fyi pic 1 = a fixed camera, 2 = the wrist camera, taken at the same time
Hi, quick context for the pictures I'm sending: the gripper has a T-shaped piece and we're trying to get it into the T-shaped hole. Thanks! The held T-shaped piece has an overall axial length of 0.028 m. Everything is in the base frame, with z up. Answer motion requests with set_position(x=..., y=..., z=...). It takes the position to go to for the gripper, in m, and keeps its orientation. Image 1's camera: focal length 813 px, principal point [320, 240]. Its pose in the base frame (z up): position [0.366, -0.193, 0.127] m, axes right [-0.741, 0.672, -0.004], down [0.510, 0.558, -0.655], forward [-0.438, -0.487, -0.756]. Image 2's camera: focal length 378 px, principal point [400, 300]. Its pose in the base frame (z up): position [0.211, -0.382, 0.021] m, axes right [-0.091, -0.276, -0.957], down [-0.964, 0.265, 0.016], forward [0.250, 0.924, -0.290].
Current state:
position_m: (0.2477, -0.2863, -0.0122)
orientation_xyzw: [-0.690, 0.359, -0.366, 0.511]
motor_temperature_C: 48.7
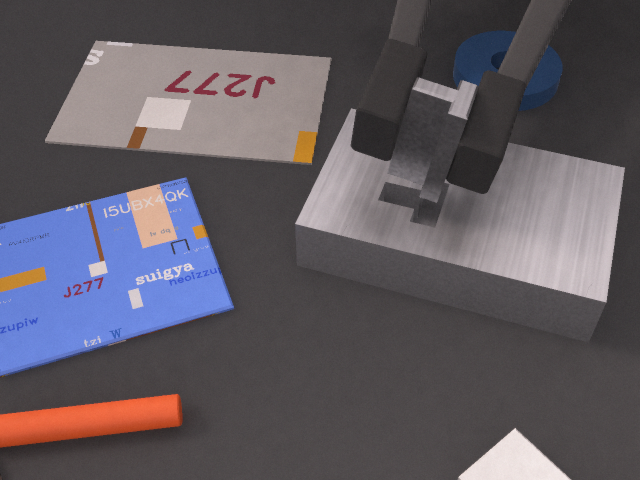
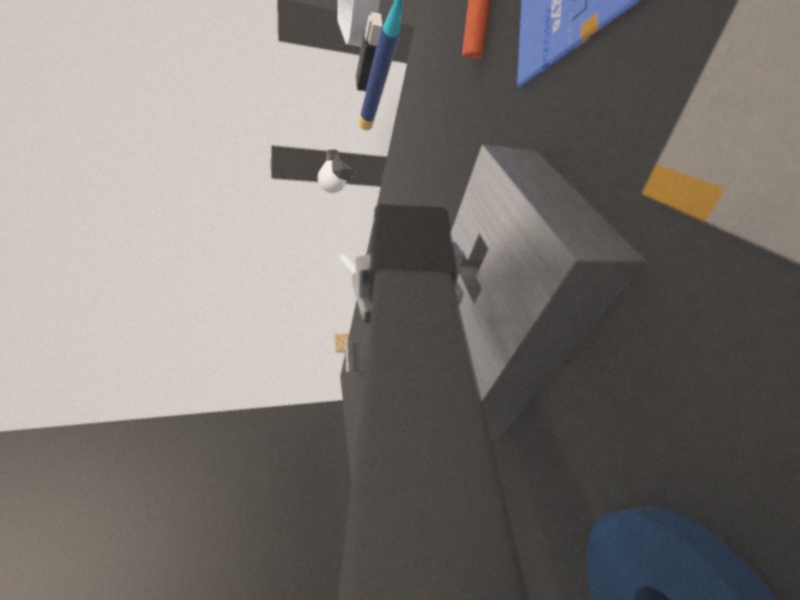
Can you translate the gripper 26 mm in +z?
set_position(x=0.2477, y=-0.2863, z=0.0138)
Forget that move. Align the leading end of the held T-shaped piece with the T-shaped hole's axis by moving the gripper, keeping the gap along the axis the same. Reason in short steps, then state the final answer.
Now at (0.2477, -0.2863, -0.0122)
Move by (0.0016, 0.0008, 0.0000)
x: 0.2477 + 0.0016 = 0.2493
y: -0.2863 + 0.0008 = -0.2855
z: -0.0122 + 0.0000 = -0.0122
Final answer: set_position(x=0.2493, y=-0.2855, z=-0.0122)
